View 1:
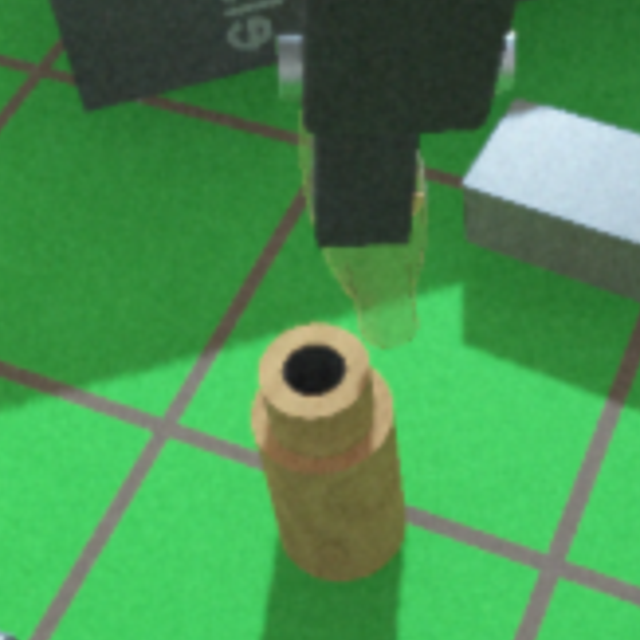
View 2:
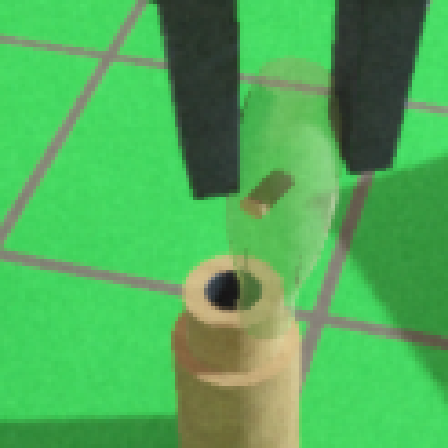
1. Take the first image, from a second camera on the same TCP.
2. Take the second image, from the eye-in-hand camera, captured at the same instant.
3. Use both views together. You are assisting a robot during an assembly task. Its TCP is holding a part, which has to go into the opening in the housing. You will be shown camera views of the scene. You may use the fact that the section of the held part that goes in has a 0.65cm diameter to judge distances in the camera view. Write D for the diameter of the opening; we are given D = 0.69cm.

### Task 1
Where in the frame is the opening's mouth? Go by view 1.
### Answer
[314, 369]

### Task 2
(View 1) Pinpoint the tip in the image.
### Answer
[389, 327]

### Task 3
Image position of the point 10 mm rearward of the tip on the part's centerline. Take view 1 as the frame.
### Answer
[378, 264]

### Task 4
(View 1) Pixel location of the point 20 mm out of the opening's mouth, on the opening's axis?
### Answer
[293, 257]

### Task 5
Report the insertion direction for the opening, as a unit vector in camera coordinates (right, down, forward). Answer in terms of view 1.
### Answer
[0.11, 0.67, 0.73]

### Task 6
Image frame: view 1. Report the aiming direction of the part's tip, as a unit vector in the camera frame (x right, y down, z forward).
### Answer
[0.15, 0.75, 0.65]

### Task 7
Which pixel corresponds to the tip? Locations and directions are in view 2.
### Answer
[264, 320]

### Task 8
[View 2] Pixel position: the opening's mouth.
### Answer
[233, 290]

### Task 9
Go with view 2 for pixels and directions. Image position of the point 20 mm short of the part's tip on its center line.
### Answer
[281, 189]

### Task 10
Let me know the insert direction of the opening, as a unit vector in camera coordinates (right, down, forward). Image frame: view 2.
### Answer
[0.02, 0.75, 0.66]

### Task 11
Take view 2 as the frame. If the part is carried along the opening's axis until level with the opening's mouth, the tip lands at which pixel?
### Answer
[264, 340]

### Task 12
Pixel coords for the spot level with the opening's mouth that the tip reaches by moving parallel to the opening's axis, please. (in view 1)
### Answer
[391, 346]

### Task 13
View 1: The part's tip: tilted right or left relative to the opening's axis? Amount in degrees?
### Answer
2 degrees right

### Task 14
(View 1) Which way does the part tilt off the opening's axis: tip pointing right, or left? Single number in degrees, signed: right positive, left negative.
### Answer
+2

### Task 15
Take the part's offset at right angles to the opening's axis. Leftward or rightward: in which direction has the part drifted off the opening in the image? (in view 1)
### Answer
Rightward

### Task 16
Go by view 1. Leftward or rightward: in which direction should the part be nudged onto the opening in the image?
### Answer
Leftward

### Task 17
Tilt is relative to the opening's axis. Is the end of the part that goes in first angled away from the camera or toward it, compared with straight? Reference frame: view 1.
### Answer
toward

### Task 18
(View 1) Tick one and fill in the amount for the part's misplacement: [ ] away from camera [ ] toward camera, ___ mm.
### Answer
Away from camera, 2 mm

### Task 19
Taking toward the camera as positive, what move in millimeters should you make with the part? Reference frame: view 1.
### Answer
2 mm
